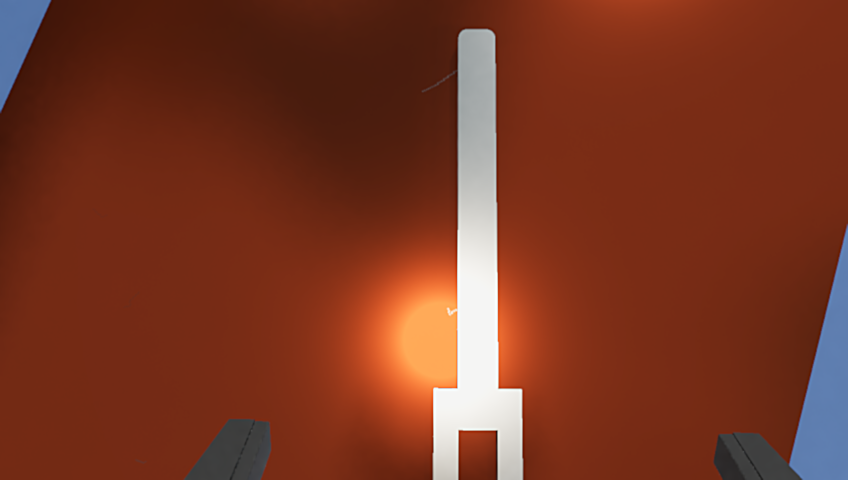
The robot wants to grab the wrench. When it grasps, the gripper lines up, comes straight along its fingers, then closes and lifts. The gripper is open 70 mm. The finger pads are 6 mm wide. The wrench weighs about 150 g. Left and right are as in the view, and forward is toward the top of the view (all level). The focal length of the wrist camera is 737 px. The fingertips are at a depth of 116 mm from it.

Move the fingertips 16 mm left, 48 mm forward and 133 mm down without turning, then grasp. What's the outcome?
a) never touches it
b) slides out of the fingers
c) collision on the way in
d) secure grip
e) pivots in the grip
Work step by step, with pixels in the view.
Open fingertips: (312, 258) and (514, 263)
Their height above the table: 7 mm
Way in: clear.
The fingers overlap it by 3 mm from their tips.
Width at the pads: 13 mm
Once gripped, the pads press on it head-on.
Weight: about 150 g
Center of mass: (476, 267)
The pads can hold that.
Answer: d
